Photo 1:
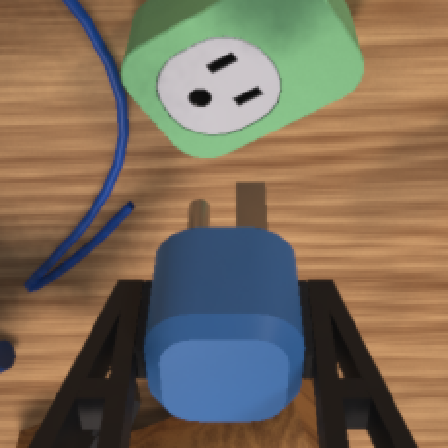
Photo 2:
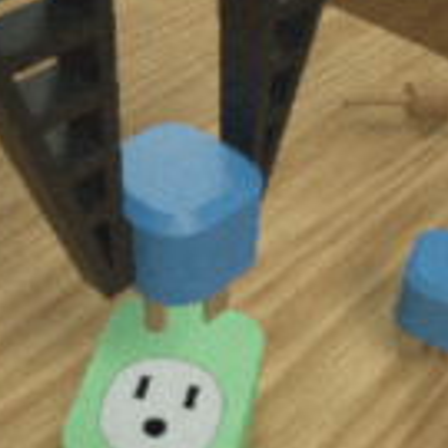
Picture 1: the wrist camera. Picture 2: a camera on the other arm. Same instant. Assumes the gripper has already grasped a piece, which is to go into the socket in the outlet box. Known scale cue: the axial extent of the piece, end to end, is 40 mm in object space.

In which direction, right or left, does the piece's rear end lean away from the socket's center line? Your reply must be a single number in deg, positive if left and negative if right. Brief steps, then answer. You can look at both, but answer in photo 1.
Tip at (226, 205)
30 mm back along its center line: (224, 330)
If it were straight, that would be at (224, 330)
The difference has a component of 0.0 px right
At about 5.54 px/mm, that's 0.0 / 5.54 = 0.0 mm
Its rear end leans asin(0.0 / 30) = 0° that way
Answer: 0
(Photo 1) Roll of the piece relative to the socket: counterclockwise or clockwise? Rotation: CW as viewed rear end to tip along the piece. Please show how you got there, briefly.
Across its tip, its midline runs from (189, 205) to (263, 205)
Matched to the socket, that would run from (195, 219) to (258, 190)
So it's rolled about 32° clockwise
Answer: clockwise
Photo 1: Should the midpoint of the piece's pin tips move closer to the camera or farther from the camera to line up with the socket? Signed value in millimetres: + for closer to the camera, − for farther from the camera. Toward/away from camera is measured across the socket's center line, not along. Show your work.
Photo 1: tip at (226, 205), socket at (218, 88)
Photo 2: tip at (176, 312), socket at (161, 408)
Let g be the gap along the axis, d the offset away from photo 1's camera, and s the offset to the right in photo 1
s ≈ 2.5 mm
In photo 1 it looks 25.3 mm out along the axis: 0.6 g + 0.8 d - 0.01 s = 25.3
In photo 2 it looks 20.3 mm out along the axis: 0.58 g - 0.64 d + 0.51 s = 20.3
Solving: g = 37.1 mm, d = 3.9 mm
Answer: +3.9
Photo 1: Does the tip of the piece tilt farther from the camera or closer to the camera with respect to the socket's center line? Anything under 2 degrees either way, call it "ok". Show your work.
If it were straight, the piece would be seen about 46° from end-on
It's seen about 46° from end-on
Its rear end leans 46 - 46 = 0°
Answer: ok
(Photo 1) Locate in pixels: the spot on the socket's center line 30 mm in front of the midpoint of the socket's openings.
(216, 168)
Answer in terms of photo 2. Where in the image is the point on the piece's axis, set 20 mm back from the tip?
(175, 243)
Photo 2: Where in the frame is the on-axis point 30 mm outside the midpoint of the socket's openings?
(157, 329)
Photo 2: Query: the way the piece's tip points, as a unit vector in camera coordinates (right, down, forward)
[0.03, 0.64, 0.77]
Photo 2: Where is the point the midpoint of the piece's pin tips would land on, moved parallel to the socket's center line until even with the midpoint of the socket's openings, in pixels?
(178, 412)
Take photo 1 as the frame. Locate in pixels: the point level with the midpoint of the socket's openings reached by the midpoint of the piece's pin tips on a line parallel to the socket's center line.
(227, 100)
